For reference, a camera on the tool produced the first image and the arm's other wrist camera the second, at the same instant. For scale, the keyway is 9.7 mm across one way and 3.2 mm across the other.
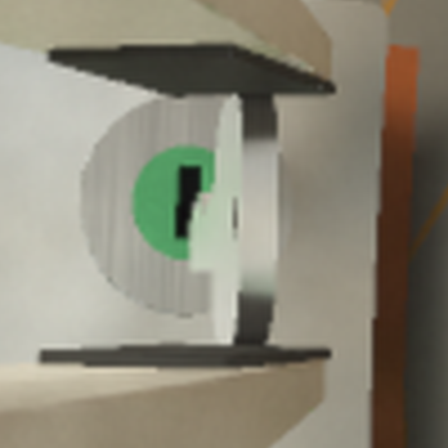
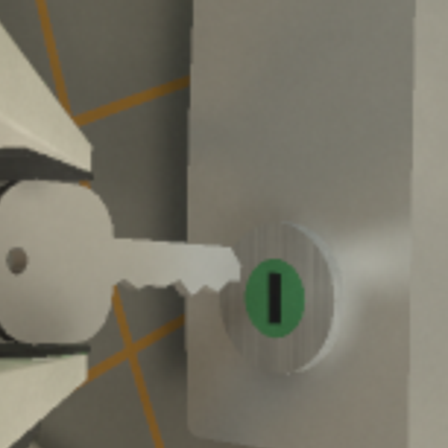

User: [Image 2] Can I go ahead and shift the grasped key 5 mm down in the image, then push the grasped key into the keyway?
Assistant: No. Tilt the grasped key's rear end 3.2° down in the image and 2.6° farther from the camera, pivoting on its leading end. Turn it 2.4° clockwise, as seen from its rear end. Then make that move, and guide it straight in.
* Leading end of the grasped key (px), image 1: (199, 234)
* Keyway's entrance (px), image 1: (188, 202)
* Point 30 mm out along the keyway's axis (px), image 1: (224, 174)
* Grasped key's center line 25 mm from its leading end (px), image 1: (221, 227)
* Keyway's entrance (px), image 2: (274, 298)
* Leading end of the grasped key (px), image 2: (235, 273)
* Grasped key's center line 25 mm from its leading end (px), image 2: (135, 267)
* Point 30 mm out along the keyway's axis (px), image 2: (156, 305)
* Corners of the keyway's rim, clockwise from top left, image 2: (268, 272), (281, 272), (280, 324), (267, 323)
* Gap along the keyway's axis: 10 mm
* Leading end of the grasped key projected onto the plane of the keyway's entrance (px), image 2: (273, 271)
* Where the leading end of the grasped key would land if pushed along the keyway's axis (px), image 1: (187, 241)
